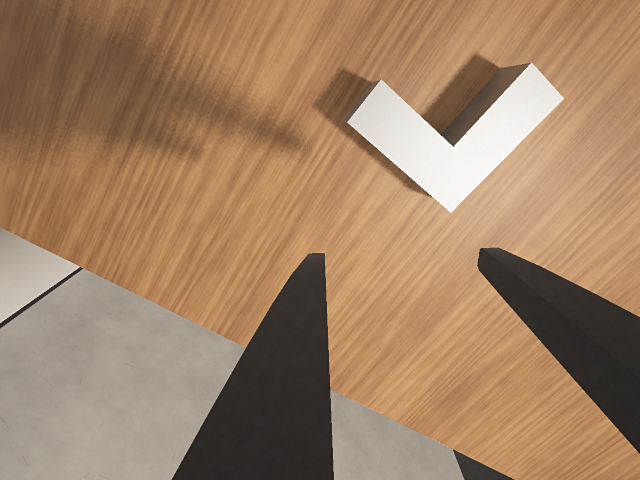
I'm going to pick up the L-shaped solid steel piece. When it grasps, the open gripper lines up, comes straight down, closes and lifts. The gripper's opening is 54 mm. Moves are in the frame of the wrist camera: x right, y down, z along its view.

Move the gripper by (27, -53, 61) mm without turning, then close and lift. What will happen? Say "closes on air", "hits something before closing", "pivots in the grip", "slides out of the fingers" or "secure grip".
closes on air

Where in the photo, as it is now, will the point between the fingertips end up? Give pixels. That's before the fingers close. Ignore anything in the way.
(425, 152)

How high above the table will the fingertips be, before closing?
35 mm

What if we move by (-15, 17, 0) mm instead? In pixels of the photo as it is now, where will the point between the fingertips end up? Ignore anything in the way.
(358, 306)

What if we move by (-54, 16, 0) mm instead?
(249, 306)

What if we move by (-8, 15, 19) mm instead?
(371, 293)
